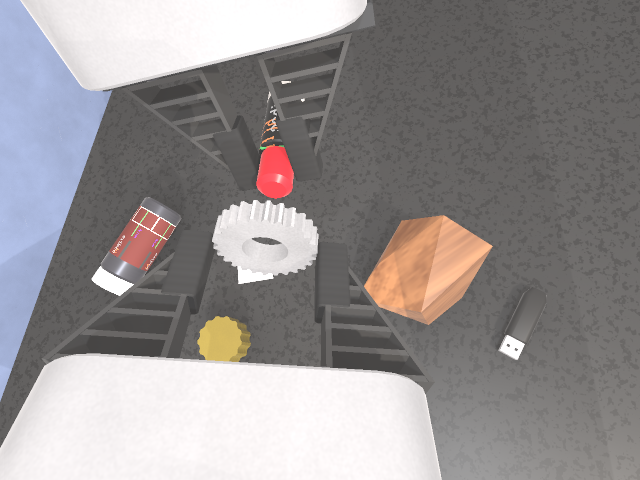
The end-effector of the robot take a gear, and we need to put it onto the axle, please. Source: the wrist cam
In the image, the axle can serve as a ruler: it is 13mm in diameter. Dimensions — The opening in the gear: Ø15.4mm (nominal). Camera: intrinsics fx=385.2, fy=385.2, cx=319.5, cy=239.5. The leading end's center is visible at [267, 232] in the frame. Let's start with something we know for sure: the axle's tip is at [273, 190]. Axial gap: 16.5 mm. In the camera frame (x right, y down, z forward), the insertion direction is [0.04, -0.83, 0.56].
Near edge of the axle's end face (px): [275, 181]
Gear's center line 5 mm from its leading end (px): [266, 244]
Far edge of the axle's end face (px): [272, 198]
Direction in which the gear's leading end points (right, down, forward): [0.05, -0.83, 0.56]
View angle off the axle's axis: 49.1 deg
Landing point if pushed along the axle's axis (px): [273, 195]
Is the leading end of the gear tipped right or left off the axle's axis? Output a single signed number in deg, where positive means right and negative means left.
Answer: 0.8
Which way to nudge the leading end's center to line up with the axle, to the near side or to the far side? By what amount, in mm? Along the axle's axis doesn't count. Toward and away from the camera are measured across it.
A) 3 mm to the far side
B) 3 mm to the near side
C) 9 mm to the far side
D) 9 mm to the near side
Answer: B
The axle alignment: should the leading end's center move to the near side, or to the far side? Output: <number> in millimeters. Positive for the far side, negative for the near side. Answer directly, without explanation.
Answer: -3
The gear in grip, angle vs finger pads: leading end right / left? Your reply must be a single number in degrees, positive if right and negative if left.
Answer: 1.4
